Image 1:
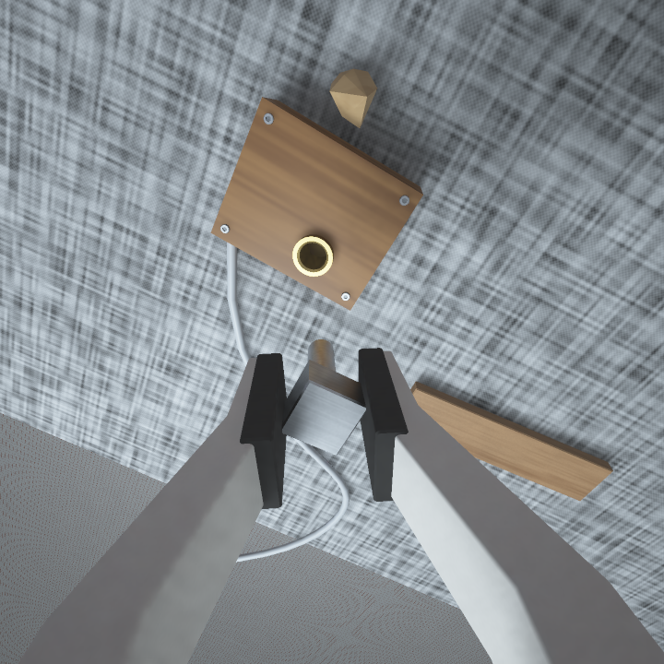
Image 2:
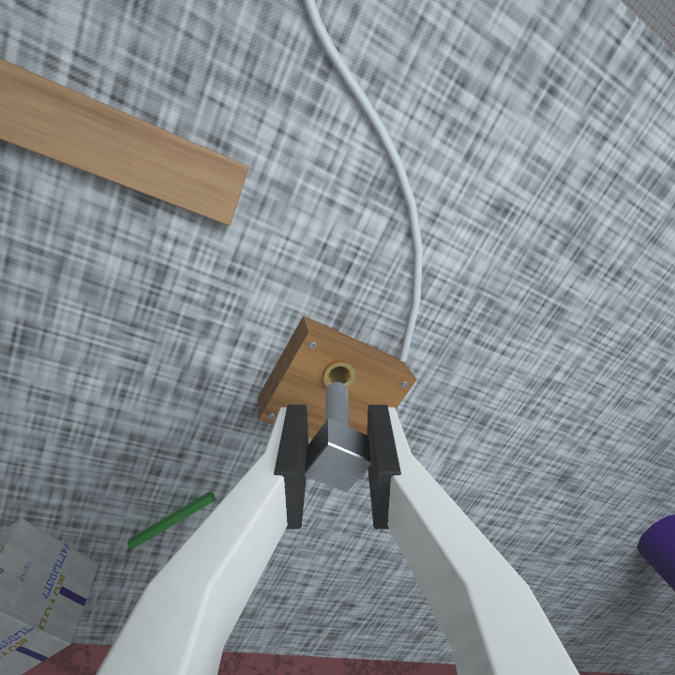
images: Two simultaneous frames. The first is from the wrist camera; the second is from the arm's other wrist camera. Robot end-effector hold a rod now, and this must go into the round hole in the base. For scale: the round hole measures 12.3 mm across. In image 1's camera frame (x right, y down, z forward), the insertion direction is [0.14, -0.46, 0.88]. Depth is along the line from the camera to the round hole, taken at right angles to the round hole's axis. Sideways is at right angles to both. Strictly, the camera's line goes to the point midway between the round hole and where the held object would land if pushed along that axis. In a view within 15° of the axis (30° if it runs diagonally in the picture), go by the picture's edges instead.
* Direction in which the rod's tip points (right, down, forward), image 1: [-0.04, -0.38, 0.92]
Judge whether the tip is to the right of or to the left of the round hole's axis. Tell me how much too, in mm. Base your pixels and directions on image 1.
18.5 mm right
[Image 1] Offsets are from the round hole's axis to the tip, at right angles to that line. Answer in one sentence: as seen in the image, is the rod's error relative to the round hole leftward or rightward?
Its error is rightward.
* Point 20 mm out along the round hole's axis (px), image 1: (303, 271)
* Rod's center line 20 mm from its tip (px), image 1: (321, 376)
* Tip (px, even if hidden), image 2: (336, 389)
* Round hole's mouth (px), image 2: (339, 376)
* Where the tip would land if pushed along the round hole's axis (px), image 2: (320, 344)
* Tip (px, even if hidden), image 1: (320, 350)
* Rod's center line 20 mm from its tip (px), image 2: (337, 421)
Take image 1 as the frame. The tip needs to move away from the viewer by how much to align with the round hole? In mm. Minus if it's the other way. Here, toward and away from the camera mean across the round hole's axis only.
-15.0
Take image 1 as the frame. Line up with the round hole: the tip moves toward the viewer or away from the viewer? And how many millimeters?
15.0 mm toward
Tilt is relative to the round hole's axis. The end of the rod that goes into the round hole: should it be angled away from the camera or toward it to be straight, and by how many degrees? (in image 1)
Toward the camera, 9°
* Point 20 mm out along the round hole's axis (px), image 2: (347, 397)
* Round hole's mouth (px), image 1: (312, 257)
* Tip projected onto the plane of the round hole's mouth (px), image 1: (336, 302)
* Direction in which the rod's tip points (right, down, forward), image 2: [-0.01, -0.51, 0.86]
